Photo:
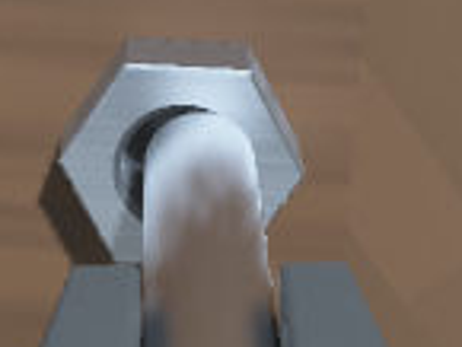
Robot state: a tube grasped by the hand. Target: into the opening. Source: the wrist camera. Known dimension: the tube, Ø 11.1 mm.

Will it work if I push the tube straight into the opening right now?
No. Move the tube 1.8 mm to the left and 0.7 mm further from the camera. Then slide it straight in.

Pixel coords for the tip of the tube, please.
(199, 164)

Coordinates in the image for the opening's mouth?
(181, 170)

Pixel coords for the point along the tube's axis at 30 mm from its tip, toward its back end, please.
(207, 292)

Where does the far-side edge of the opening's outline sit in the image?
(182, 226)

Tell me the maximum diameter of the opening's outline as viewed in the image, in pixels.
121 px

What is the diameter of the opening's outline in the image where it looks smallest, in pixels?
112 px

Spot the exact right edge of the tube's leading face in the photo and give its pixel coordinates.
(254, 163)

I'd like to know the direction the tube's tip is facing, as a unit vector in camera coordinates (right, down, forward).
[-0.01, -0.31, 0.95]

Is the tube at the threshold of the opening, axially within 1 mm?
yes

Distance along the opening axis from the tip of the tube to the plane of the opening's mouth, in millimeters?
0.2 mm

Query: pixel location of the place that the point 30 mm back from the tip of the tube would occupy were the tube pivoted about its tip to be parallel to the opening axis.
(203, 289)
